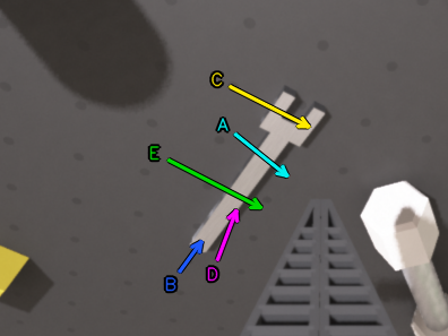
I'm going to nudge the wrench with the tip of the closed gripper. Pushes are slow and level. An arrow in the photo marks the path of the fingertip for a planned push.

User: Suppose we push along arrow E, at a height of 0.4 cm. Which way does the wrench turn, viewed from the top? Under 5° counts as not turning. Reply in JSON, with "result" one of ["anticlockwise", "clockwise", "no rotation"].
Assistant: {"result": "anticlockwise"}
